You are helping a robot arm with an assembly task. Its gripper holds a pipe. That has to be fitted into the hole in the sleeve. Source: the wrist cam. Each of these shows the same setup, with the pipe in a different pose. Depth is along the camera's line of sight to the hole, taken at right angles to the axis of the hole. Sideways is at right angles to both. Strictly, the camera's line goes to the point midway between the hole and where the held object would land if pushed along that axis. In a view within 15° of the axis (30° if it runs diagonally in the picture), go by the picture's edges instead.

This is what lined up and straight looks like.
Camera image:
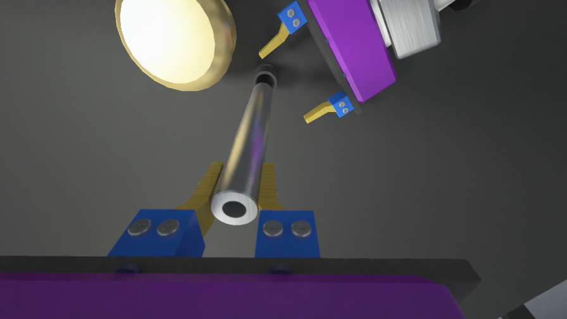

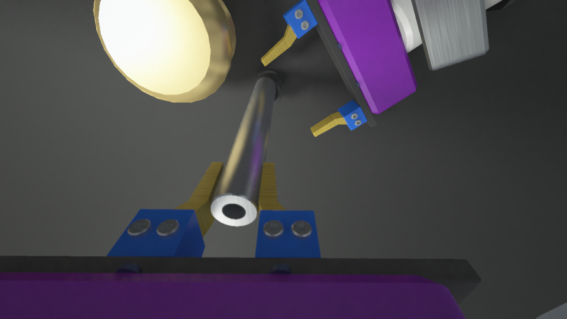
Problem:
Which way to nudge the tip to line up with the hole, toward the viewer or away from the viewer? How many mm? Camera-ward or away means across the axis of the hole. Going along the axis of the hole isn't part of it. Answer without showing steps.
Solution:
away, 4.6 mm
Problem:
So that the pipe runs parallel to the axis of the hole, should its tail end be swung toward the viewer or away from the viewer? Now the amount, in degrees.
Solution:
toward, 3°
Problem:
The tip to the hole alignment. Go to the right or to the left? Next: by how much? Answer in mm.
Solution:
right, 3.1 mm
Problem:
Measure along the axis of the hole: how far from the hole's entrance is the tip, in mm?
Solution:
Can't tell exactly from this far: probably 0 to 15 mm. A closer look would settle it.

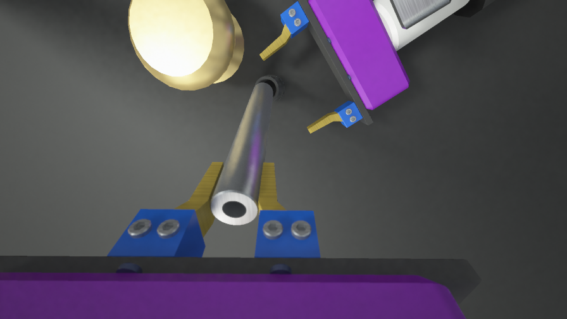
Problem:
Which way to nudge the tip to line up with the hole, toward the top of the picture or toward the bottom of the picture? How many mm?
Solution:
up, 2.7 mm
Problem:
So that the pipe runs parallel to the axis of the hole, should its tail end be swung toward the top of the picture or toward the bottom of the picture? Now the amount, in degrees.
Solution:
up, 15°
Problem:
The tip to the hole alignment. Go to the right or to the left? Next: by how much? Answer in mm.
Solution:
left, 0.1 mm
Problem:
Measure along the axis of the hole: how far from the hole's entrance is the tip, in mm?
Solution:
Can't tell exactly when looking along the axis: probably 10 to 34 mm. A look from the side would settle it.

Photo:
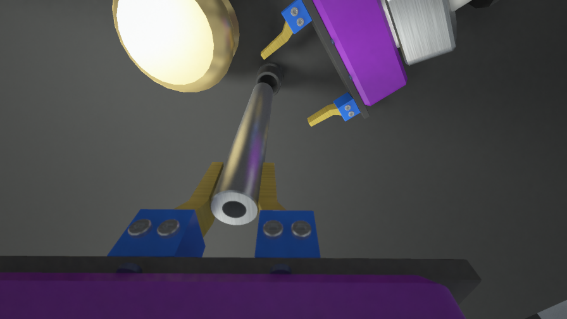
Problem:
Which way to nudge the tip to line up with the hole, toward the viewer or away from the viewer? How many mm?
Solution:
toward, 1.6 mm
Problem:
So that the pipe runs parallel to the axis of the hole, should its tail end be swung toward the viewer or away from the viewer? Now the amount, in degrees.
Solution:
away, 2°
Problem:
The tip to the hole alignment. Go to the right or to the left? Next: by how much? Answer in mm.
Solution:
right, 1.6 mm
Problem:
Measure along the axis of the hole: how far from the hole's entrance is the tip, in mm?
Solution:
Can't tell exactly from this far: probably 13 to 37 mm. A closer look would settle it.

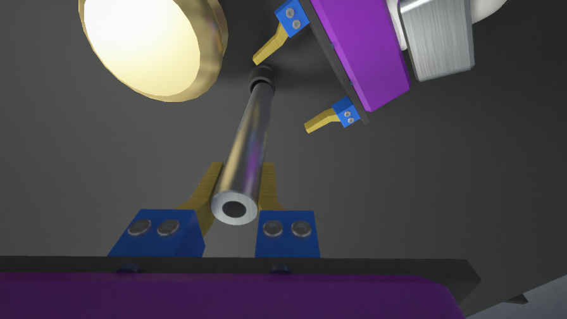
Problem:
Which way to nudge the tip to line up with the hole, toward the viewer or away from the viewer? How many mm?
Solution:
toward, 1.4 mm
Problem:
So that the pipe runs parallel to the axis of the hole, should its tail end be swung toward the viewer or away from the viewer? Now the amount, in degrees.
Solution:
away, 5°
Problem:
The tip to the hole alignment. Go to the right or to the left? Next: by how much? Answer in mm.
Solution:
left, 1.9 mm
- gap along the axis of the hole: 1.0 mm

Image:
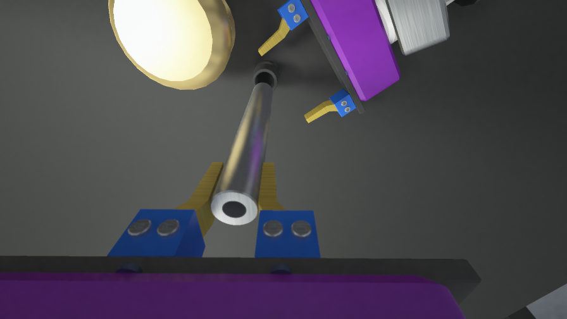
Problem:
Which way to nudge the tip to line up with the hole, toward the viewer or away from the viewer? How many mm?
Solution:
toward, 3.1 mm
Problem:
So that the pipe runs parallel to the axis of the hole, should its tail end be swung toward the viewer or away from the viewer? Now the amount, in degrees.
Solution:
0°
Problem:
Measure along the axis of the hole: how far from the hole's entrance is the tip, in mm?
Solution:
Can't tell exactly from this far: probably 16 to 40 mm. A closer look would settle it.

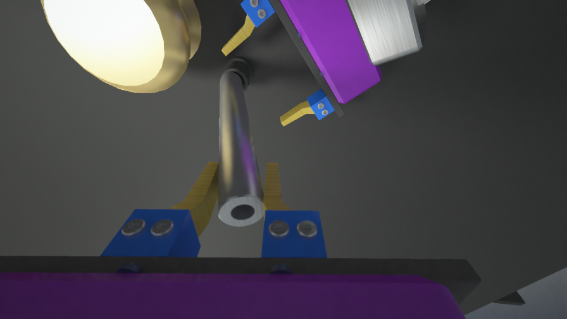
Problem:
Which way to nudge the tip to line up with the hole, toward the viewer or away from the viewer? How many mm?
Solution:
away, 1.5 mm
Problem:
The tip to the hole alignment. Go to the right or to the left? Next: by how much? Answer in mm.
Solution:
right, 2.3 mm
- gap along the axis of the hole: 7.7 mm

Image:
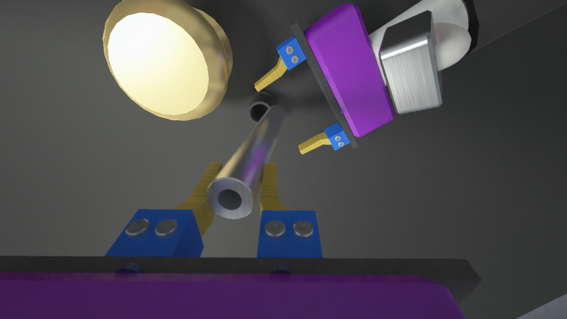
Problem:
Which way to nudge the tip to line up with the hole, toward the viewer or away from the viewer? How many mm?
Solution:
away, 5.1 mm
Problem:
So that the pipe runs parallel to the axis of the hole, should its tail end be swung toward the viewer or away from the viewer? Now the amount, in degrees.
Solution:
away, 9°
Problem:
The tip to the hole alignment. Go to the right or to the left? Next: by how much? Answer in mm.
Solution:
left, 15.0 mm
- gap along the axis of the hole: 8.5 mm
